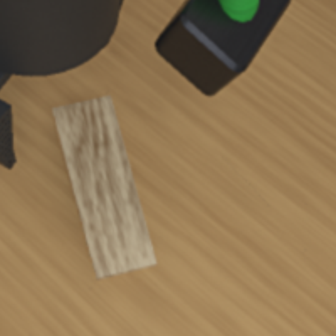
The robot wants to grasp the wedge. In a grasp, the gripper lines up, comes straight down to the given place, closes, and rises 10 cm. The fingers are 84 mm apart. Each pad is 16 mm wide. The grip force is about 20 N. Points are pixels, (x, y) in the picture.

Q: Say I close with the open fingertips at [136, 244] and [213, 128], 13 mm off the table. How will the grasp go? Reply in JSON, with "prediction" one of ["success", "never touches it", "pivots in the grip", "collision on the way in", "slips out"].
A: {"prediction": "never touches it"}
